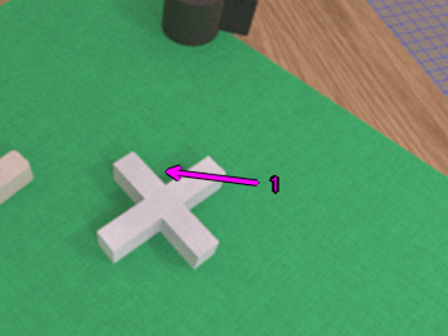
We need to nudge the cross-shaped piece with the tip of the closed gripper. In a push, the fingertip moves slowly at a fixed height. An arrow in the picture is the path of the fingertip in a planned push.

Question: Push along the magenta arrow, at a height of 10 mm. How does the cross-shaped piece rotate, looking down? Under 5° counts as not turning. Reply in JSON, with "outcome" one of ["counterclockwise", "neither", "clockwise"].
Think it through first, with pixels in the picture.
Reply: The push goes from [256, 182] to [168, 171].
In the picture, it goes mostly left.
The center of mass is at [162, 208].
The push's line passes above the center of mass.
Pushing left, above the center of mass, turns it counterclockwise.
Answer: {"outcome": "counterclockwise"}
